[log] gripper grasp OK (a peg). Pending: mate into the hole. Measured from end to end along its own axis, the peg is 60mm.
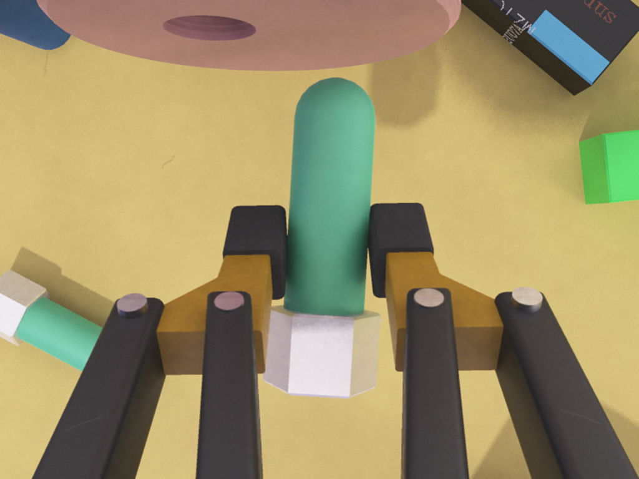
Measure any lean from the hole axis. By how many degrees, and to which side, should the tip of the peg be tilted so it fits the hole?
3° to the left

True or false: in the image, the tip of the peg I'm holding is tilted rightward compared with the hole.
True

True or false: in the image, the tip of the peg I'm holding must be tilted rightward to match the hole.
False

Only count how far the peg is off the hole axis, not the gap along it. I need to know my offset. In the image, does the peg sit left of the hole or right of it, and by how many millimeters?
Right of it, 24.6 mm
